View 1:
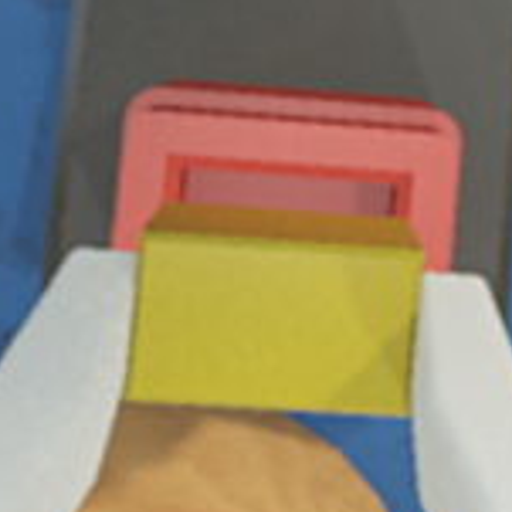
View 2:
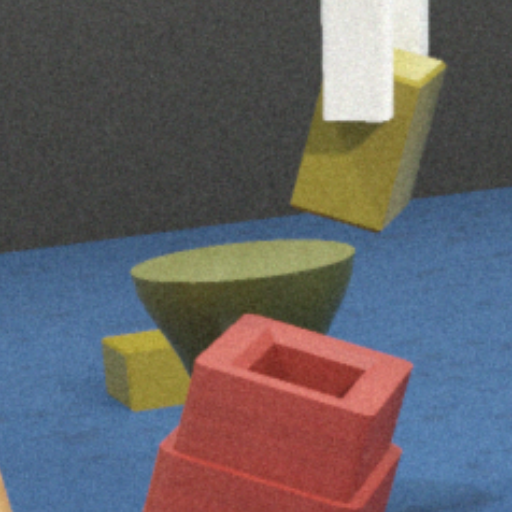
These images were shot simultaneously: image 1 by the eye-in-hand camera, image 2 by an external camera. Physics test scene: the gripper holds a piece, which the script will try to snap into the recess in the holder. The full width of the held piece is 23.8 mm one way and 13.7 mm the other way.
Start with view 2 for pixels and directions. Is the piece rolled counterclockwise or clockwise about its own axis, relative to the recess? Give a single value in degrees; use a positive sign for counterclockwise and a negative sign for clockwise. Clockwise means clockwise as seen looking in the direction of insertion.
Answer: 0
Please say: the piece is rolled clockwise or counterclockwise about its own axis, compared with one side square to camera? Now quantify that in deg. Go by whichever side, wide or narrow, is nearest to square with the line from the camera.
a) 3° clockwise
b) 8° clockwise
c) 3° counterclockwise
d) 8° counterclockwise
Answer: b
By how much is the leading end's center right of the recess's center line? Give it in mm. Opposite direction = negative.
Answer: 0.0
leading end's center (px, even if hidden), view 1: (279, 279)
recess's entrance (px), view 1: (283, 243)
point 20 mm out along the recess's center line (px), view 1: (280, 272)
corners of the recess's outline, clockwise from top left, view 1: (180, 169), (398, 186), (386, 317), (166, 302)
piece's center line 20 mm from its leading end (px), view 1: (275, 320)
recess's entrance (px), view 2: (307, 362)
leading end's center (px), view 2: (349, 208)
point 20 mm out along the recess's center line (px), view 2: (342, 235)
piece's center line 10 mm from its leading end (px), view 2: (367, 142)
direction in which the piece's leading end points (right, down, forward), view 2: [-0.24, 0.90, 0.38]
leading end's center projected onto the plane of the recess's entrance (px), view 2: (307, 362)
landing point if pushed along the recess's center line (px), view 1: (283, 243)
